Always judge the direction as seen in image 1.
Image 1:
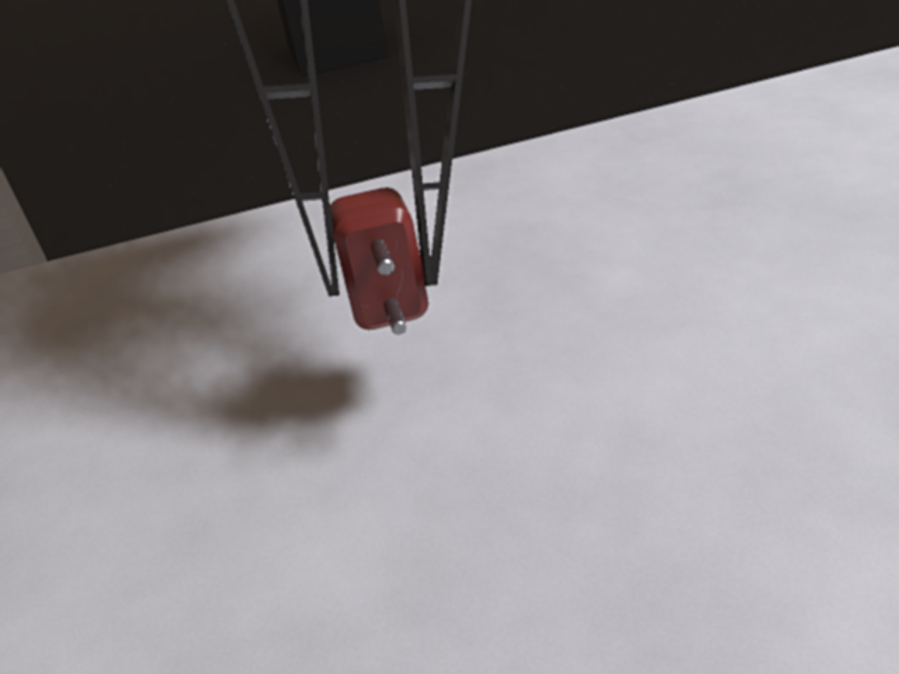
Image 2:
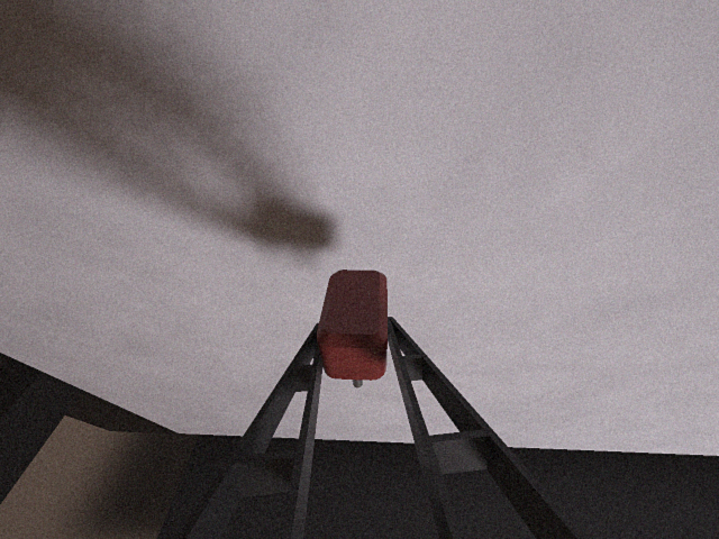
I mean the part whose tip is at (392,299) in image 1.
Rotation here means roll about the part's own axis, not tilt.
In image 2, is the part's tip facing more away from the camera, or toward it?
Away
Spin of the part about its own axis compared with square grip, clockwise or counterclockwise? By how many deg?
Counterclockwise, 8.1°
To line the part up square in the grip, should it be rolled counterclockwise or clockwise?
Clockwise
